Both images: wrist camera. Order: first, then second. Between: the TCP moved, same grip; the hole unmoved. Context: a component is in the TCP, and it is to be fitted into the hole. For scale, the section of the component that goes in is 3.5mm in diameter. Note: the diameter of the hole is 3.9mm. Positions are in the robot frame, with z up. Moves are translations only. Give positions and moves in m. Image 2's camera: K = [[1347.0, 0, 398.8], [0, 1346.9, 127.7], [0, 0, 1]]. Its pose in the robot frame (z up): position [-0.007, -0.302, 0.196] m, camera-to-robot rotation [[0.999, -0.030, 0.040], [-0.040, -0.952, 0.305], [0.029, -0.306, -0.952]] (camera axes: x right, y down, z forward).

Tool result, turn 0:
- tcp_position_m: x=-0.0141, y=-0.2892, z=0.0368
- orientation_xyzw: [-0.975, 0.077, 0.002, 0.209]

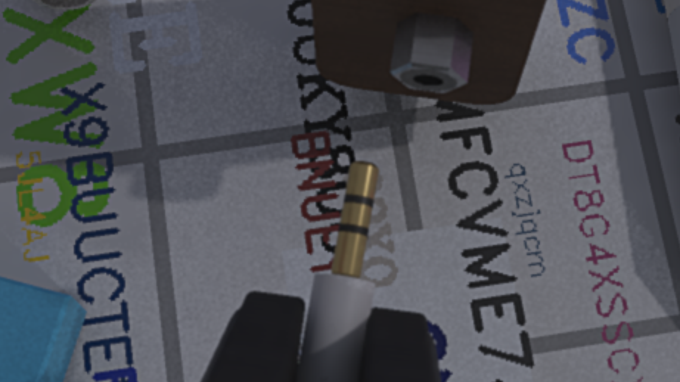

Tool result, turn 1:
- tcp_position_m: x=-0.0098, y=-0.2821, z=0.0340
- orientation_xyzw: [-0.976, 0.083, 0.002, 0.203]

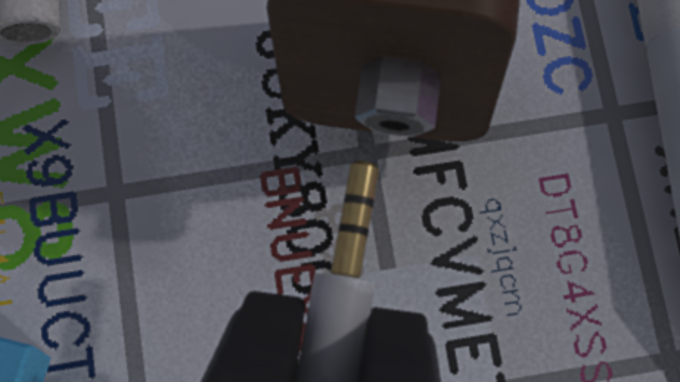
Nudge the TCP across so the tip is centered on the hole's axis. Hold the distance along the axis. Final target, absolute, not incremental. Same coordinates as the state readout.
x=-0.0071, y=-0.2825, z=0.0306
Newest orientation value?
[-0.976, 0.083, 0.002, 0.203]
